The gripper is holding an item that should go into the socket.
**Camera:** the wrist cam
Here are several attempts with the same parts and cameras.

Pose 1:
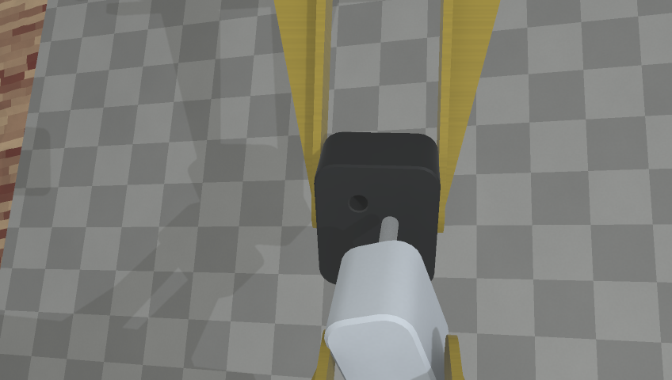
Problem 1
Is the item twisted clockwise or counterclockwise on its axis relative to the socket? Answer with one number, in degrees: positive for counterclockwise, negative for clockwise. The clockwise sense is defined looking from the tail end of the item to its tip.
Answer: 18.9

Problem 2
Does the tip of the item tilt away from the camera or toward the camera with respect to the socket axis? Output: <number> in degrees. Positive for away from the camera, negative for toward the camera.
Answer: -1.3

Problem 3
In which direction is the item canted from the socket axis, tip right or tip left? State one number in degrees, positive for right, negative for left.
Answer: 2.8

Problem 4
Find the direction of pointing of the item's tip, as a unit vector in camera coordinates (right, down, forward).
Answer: [0.16, -0.55, 0.82]

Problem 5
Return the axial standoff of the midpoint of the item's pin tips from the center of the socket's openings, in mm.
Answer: 7 mm

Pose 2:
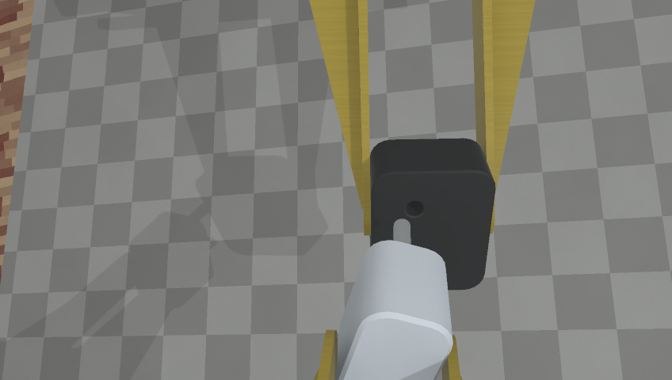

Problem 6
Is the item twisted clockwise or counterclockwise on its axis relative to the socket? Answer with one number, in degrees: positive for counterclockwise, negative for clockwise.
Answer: -16.0

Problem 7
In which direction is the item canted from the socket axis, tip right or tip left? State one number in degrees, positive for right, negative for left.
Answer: 3.9

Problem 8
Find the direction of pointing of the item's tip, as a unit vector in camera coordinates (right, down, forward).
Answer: [0.09, -0.53, 0.84]

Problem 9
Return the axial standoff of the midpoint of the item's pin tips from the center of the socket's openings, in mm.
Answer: 10 mm

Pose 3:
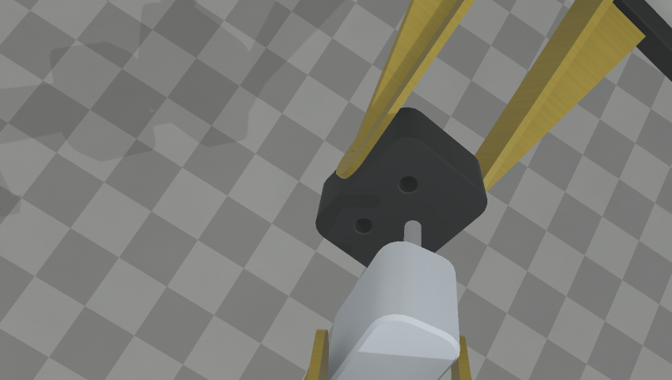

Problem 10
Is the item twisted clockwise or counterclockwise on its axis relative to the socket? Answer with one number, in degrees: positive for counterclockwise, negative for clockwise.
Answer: 14.0

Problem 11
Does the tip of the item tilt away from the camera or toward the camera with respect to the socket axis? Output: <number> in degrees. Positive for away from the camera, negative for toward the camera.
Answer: -0.7

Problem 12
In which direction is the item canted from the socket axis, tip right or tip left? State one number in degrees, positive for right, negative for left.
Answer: 1.9

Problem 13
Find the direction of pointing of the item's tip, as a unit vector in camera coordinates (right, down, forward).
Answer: [0.13, -0.54, 0.83]

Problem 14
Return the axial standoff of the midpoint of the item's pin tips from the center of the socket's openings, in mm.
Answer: 11 mm

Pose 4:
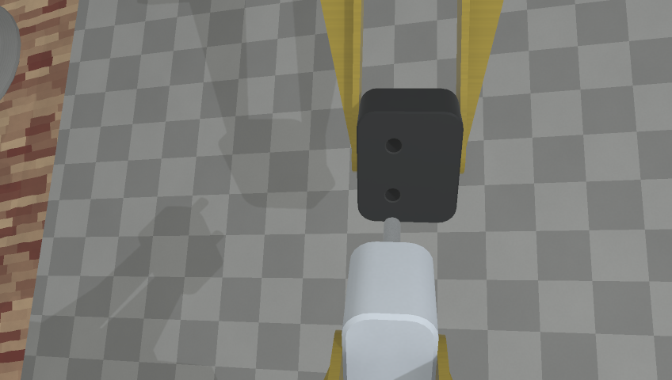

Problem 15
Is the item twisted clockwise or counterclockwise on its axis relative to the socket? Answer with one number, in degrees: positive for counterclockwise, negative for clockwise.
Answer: 0.0

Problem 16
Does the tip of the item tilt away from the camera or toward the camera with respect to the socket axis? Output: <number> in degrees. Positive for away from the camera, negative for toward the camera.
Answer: 0.0

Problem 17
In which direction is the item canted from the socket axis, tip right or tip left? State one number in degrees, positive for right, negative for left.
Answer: 0.0

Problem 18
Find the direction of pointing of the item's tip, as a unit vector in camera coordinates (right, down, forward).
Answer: [0.09, -0.53, 0.84]

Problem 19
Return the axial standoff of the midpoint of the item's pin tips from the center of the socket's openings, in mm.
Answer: 43 mm

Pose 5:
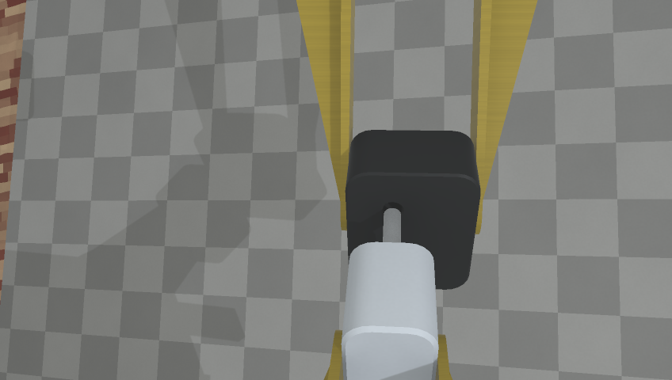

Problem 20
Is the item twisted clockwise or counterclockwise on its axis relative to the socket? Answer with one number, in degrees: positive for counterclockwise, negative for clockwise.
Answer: 0.0

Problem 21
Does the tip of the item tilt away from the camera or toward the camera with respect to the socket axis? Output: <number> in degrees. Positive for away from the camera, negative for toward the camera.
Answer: 0.0

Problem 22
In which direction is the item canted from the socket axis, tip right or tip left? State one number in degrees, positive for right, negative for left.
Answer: 0.0

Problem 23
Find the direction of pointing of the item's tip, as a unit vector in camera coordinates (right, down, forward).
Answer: [0.09, -0.64, 0.77]

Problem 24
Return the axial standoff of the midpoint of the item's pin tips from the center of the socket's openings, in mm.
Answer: 1 mm

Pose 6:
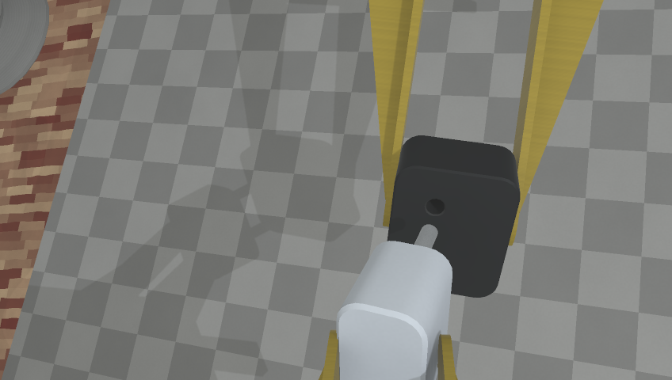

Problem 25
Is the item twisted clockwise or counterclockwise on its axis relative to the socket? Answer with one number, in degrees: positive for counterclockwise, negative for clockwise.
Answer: 5.0

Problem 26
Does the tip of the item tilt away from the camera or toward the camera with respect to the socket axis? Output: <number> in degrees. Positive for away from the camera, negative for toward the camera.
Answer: 1.4

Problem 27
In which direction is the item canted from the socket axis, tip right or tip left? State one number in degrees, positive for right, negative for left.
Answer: 10.6

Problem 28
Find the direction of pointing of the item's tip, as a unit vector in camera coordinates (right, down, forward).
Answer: [0.36, -0.47, 0.80]

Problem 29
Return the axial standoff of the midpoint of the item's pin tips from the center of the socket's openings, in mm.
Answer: 12 mm
